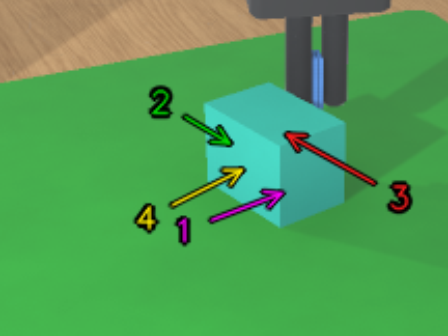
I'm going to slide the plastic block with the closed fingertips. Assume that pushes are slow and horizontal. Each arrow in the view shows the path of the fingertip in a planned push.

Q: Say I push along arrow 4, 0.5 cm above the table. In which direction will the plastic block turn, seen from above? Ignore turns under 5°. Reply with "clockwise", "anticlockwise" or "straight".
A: clockwise
